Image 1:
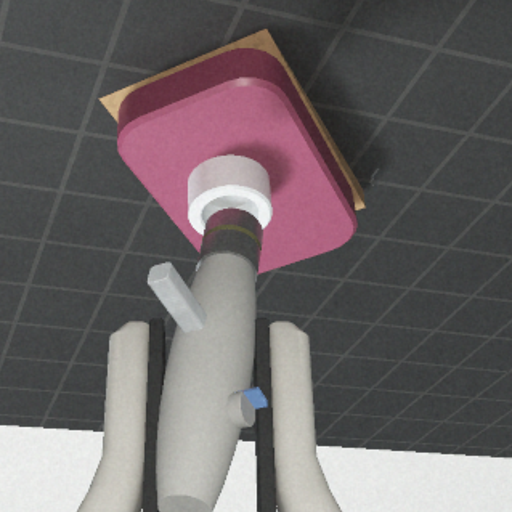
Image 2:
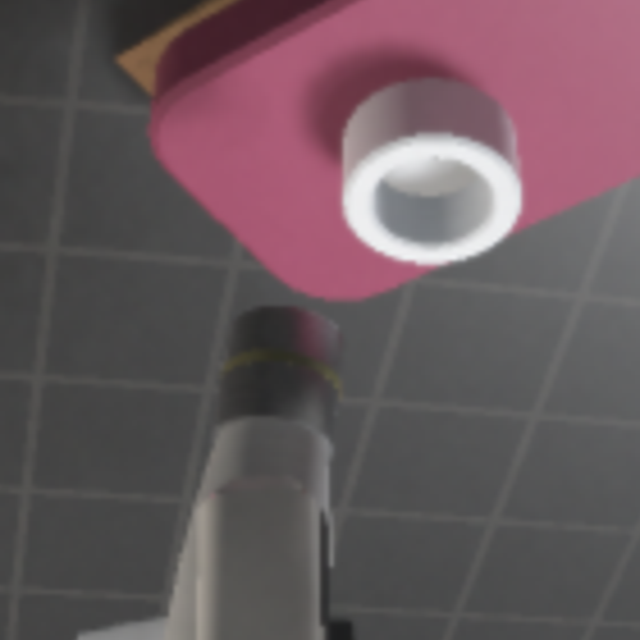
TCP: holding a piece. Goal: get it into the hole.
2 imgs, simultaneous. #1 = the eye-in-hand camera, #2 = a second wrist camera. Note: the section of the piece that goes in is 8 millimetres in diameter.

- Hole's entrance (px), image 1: [230, 216]
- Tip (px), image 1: [234, 229]
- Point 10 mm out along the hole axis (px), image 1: [233, 268]
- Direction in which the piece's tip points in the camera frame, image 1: [0.14, -0.75, 0.65]
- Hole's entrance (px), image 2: [432, 204]
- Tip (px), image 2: [287, 335]
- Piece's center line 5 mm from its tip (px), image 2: [278, 399]
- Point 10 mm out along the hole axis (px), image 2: [437, 307]
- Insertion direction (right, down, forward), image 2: [0.02, -0.82, 0.57]
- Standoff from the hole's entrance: 11.2 mm
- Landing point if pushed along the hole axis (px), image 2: [289, 220]
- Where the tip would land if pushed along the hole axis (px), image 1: [230, 168]
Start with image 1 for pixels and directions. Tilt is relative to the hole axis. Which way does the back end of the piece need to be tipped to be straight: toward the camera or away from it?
The back end needs to be tipped away from the camera.
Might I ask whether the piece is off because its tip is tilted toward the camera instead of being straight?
No
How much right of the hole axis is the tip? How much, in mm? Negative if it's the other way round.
+0.4
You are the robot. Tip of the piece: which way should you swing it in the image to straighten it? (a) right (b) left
b
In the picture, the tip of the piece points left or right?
right
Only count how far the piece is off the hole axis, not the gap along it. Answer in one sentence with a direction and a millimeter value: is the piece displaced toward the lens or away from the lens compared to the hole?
It is displaced 10.3 mm toward the lens.
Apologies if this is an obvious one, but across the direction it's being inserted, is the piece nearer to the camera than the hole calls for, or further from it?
nearer
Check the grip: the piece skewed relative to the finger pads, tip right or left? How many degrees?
Right, 8 degrees
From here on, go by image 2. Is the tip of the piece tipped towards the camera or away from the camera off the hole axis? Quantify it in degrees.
Towards, 11 degrees
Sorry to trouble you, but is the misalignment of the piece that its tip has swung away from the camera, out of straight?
No
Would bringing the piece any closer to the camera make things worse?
No
